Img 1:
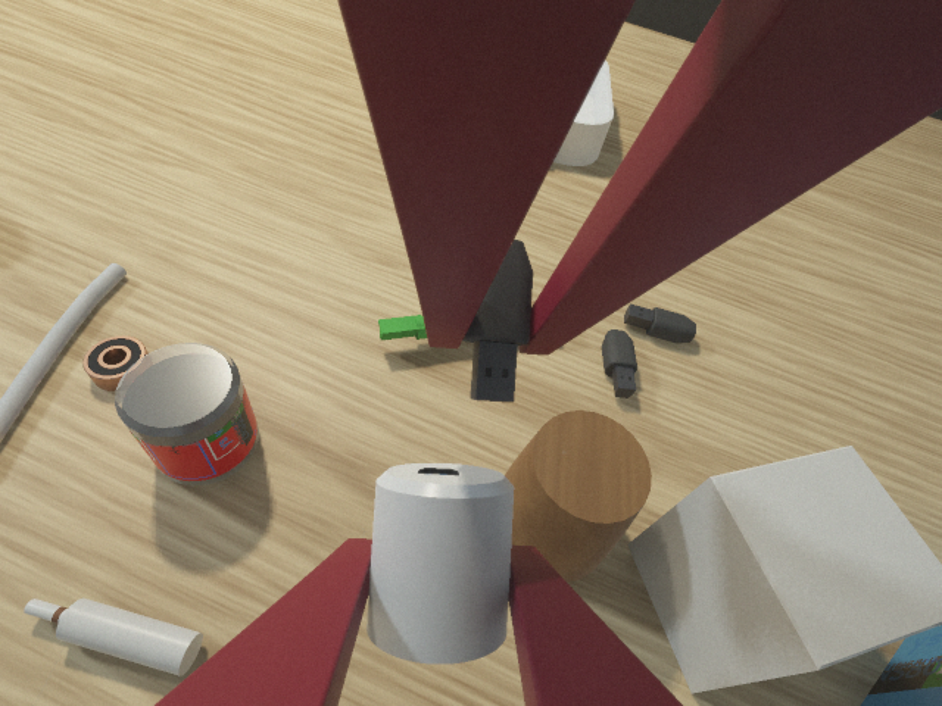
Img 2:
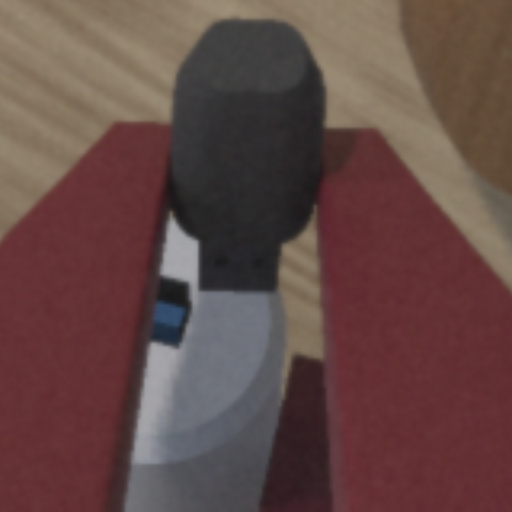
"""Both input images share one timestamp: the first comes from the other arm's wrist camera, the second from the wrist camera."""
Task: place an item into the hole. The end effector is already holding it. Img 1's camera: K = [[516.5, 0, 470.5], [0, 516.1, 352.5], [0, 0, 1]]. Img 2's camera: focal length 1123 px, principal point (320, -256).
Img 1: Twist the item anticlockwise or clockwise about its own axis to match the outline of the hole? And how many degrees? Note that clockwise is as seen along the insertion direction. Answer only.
Clockwise, 13°
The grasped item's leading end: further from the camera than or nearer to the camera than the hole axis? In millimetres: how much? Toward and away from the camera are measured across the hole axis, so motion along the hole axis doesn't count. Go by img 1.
Nearer, 0.2 mm
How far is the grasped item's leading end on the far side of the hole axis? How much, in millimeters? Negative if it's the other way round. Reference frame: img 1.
-0.2
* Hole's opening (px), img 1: (438, 471)
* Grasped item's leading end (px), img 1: (489, 400)
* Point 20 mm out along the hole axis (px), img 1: (444, 373)
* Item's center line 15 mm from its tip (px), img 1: (494, 328)
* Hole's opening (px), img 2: (155, 307)
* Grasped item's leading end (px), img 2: (238, 258)
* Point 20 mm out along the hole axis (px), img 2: (151, 205)
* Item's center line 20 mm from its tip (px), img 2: (246, 143)
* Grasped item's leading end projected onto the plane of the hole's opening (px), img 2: (235, 332)
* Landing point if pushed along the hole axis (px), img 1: (485, 474)
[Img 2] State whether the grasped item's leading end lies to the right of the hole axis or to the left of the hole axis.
Right
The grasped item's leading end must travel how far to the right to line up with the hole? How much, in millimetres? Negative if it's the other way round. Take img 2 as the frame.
-9.0
